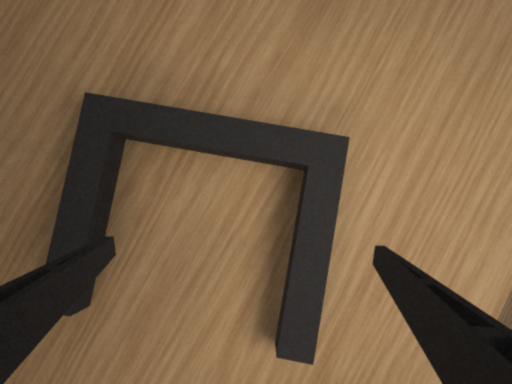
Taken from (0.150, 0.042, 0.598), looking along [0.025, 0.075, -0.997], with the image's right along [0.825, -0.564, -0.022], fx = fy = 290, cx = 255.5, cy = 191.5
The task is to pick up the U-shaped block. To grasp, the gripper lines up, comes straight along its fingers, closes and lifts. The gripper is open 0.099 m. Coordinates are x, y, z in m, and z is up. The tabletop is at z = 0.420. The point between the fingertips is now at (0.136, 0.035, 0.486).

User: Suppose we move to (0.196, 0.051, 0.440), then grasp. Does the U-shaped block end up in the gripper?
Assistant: No

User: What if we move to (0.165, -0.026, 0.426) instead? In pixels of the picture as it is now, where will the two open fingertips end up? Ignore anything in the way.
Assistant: (265, 294) and (438, 301)

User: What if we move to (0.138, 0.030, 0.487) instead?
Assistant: (123, 255) and (386, 264)

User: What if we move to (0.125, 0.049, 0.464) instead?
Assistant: (102, 229) and (316, 236)

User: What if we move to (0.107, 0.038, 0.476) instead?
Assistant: (64, 278) and (301, 286)
